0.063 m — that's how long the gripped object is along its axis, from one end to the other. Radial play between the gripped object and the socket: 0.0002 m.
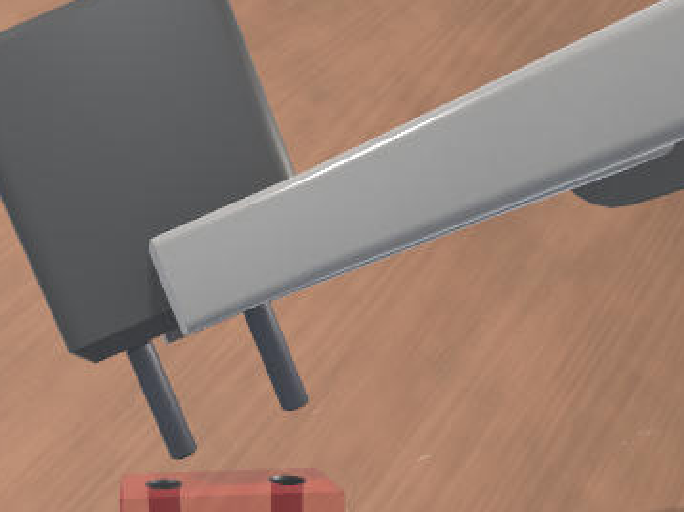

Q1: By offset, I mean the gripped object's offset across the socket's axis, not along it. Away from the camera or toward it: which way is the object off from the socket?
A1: away
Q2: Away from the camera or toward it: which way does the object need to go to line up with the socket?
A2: toward
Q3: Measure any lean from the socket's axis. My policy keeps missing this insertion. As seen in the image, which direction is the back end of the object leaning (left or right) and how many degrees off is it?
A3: Left, 21 degrees
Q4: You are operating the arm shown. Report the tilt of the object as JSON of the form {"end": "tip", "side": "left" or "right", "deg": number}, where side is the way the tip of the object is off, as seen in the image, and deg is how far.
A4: {"end": "tip", "side": "right", "deg": 21}
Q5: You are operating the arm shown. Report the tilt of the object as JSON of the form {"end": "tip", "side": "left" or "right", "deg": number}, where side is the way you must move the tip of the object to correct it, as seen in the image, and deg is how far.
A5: {"end": "tip", "side": "left", "deg": 21}
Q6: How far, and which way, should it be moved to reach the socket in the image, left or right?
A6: 2.5 mm left
